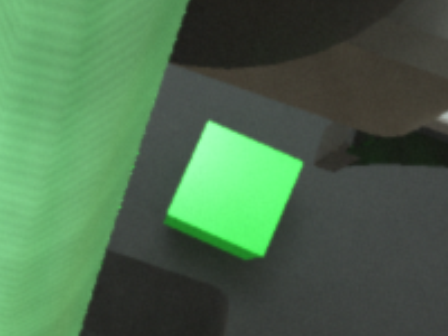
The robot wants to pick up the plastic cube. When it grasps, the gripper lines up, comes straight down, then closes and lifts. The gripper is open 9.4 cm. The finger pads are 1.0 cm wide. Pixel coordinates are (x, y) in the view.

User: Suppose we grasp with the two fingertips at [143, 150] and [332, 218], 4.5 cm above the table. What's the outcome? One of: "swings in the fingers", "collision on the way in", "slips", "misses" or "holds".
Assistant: holds
